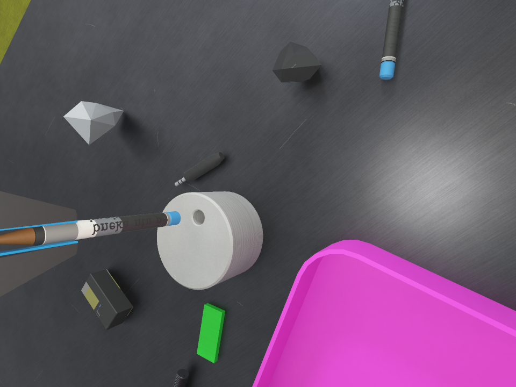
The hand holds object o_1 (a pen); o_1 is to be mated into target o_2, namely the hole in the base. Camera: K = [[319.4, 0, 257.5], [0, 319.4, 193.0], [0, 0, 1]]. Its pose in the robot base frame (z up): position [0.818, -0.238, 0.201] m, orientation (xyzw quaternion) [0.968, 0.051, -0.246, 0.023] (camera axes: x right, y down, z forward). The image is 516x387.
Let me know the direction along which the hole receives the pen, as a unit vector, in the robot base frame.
[0.00, 0.00, -1.00]
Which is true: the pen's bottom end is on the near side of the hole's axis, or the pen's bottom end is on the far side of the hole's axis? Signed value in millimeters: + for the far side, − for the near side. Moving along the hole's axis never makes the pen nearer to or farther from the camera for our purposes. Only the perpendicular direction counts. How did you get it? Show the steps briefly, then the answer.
Leading end at (176, 217), hole at (198, 217)
Gap along the axis ≈ 26.0 mm
Pushed straight in, it lands at (205, 214)
Its miss has a component of 8.1 px to the near side
Scale that way ≈ 1.25 px/mm
Offset = 8.1 / 1.25 = 6.5 mm
So: -6.5
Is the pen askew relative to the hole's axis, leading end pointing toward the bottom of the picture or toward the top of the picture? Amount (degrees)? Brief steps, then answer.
Leading end at (176, 217)
50 mm back along its center line: (93, 228)
If it were straight, that would be at (93, 228)
The difference has a component of 0.0 px toward the top of the picture
At about 2.38 px/mm, that's 0.0 / 2.38 = 0.0 mm
Its rear end leans asin(0.0 / 50) = 0° that way
So: 0°
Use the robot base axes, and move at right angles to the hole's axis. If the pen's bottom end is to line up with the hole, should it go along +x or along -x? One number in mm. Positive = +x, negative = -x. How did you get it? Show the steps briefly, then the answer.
Move toward the bottom of the picture ≈ 1.5 mm, along [0.24, -0.97, 0.00]
Move to the far side ≈ 6.5 mm, along [-0.97, -0.24, 0.00]
x: 1.5 × 0.24 + 6.5 × -0.97 = -5.9 mm
So: -5.9
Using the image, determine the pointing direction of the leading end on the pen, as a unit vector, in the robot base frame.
[0.00, 0.00, -1.00]
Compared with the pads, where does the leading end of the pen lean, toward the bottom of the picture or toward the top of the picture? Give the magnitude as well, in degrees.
0°
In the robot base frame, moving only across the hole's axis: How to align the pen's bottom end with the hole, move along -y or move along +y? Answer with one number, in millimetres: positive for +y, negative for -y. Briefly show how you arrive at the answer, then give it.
Move toward the bottom of the picture ≈ 1.5 mm, along [0.24, -0.97, 0.00]
Move to the far side ≈ 6.5 mm, along [-0.97, -0.24, 0.00]
y: 1.5 × -0.97 + 6.5 × -0.24 = -3.0 mm
So: -3.0
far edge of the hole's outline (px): (192, 218)
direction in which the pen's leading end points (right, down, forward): [0.48, -0.02, 0.88]
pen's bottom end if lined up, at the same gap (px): (168, 221)
